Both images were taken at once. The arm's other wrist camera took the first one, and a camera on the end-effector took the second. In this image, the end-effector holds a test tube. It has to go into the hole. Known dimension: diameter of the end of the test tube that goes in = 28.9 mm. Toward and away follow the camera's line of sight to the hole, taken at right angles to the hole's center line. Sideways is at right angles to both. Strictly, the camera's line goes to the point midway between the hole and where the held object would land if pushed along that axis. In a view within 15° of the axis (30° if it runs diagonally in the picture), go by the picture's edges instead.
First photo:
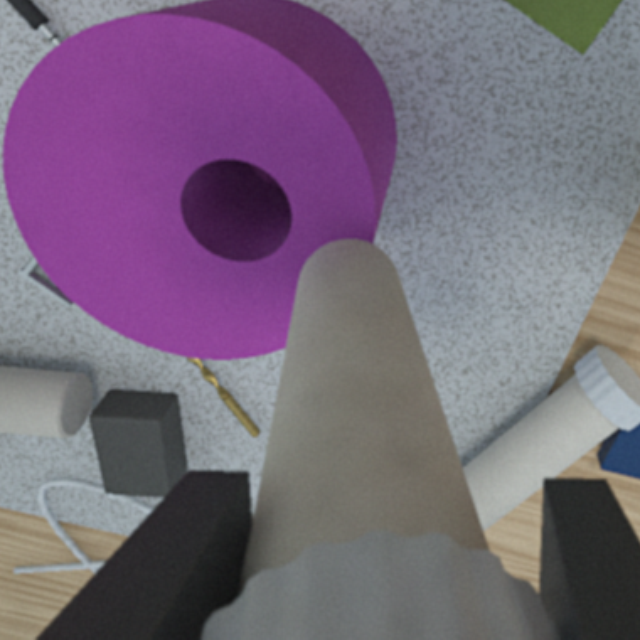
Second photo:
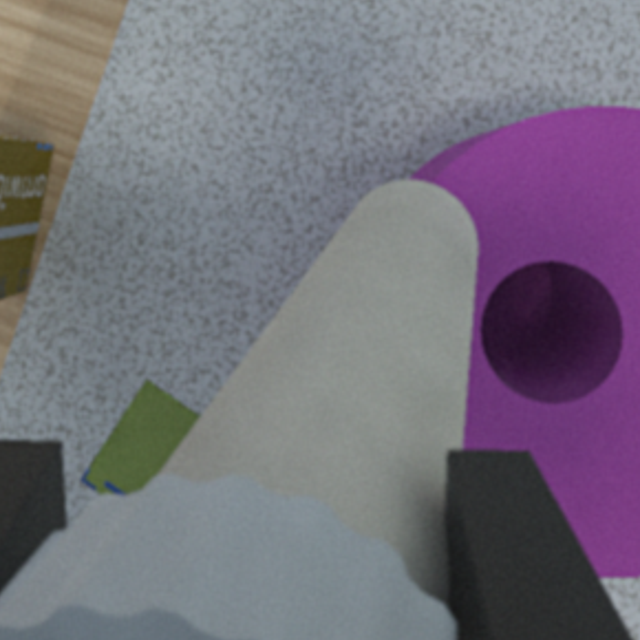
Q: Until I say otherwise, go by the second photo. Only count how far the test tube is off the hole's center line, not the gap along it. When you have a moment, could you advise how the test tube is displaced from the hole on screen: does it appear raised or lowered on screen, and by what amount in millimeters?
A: Raised, 20.3 mm
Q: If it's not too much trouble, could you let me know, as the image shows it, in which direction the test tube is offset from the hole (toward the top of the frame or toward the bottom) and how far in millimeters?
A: Toward the top of the frame, 20.3 mm
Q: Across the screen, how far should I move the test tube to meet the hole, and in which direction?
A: 32.0 mm to the right
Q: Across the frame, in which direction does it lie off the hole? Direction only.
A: left
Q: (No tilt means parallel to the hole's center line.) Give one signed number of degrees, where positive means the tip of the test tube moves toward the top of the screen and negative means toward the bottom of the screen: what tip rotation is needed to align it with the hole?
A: -11
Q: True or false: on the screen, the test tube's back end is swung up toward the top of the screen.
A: False
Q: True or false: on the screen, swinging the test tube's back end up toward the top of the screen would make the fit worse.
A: False
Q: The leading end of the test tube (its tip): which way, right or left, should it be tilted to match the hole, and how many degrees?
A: Left, 10°
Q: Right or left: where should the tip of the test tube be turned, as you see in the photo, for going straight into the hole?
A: left
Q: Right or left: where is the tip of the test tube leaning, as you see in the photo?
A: right
